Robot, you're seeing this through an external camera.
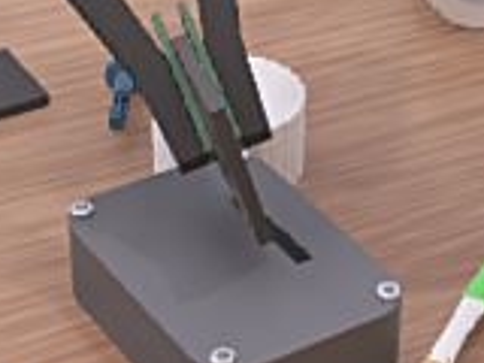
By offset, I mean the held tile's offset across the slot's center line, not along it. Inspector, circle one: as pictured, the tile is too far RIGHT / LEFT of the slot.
Left
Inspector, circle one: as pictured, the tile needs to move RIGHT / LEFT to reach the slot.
Right
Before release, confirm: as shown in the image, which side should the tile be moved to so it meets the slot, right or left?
Right
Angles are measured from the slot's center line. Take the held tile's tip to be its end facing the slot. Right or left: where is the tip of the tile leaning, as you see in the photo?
right
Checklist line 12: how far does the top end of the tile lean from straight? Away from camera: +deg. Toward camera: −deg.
-10°
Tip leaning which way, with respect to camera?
Away from the camera.
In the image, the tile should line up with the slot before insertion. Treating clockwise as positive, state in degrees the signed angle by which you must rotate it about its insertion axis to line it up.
-14°
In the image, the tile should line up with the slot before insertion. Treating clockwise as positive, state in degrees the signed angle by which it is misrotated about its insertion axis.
+14°
